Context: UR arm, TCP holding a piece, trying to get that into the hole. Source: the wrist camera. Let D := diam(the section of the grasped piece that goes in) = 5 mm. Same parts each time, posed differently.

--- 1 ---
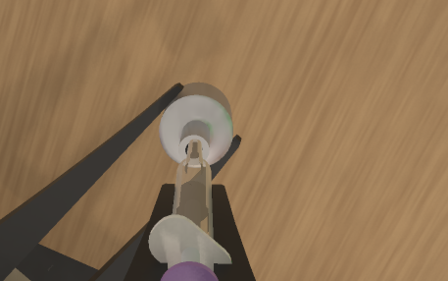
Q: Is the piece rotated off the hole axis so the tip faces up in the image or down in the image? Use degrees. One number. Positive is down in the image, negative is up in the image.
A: -3
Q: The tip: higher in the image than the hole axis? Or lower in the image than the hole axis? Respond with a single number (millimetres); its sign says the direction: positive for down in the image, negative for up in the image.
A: -6.2
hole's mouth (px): (193, 150)
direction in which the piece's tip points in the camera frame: [-0.02, -0.17, 0.99]
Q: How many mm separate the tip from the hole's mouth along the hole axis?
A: Hard to tell when looking along the axis: about 12 to 36 mm. A look from the side would help.

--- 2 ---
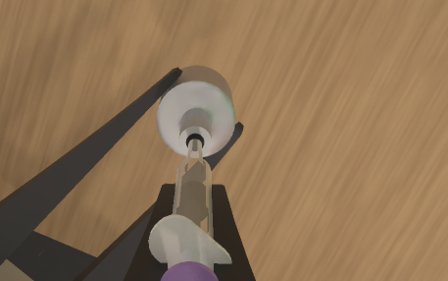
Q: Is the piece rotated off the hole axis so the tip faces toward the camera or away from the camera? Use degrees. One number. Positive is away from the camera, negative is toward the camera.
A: 0
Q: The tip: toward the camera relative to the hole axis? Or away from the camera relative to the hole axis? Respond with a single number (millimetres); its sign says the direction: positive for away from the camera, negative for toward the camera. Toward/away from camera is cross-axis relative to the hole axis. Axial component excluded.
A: 0.0
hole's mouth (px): (195, 142)
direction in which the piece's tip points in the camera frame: [-0.02, -0.17, 0.99]
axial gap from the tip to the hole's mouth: 3.1 mm
